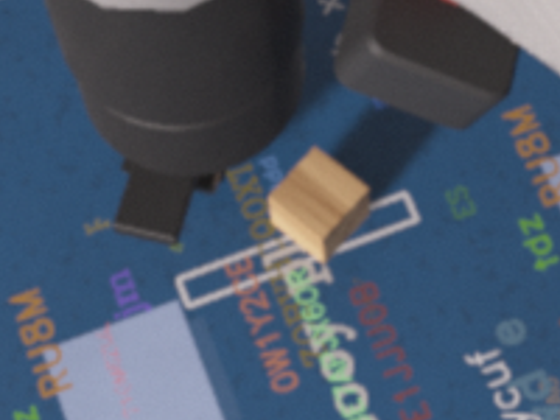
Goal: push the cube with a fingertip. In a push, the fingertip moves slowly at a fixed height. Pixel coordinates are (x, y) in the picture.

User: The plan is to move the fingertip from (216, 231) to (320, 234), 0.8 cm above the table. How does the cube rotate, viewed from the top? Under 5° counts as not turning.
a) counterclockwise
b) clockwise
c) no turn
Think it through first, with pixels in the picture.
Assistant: In the picture, it goes mostly right.
The center of mass is at (319, 205).
The push's line passes below the center of mass.
Pushing right, below the center of mass, turns it counterclockwise.
Answer: a
